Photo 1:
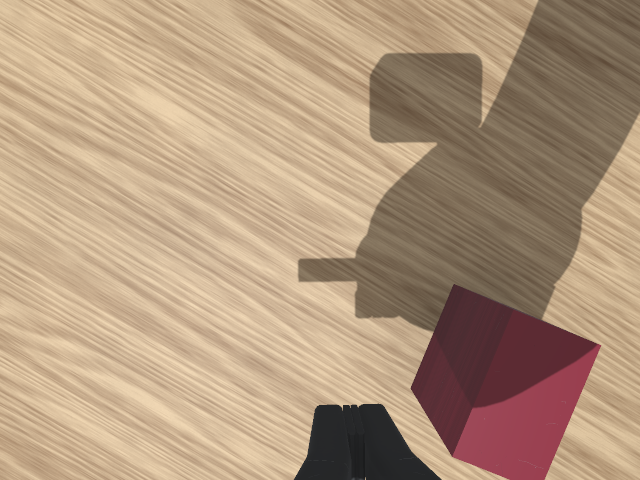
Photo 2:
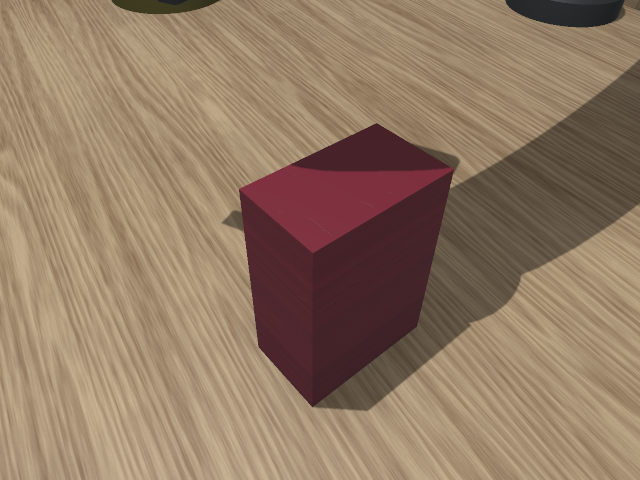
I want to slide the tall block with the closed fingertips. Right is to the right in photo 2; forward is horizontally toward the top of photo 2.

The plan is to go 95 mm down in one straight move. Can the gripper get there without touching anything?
Yes.
